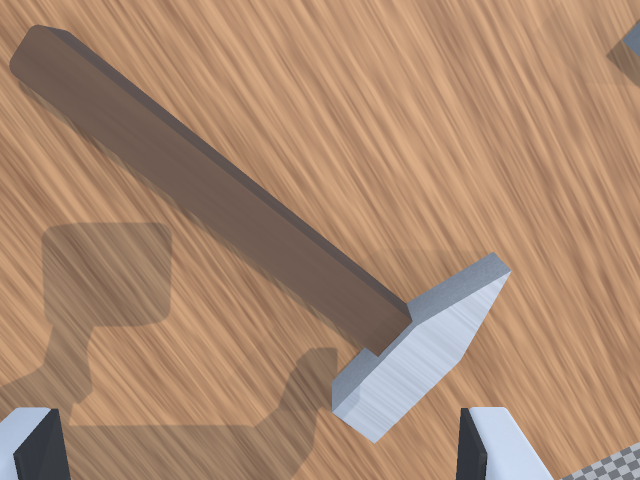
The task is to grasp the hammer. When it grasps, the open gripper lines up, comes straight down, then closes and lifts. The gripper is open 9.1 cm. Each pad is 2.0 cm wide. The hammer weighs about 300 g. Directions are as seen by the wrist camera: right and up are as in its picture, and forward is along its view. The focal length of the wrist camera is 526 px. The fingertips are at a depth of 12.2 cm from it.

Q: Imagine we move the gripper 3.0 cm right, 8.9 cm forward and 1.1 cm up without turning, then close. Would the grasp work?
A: Yes
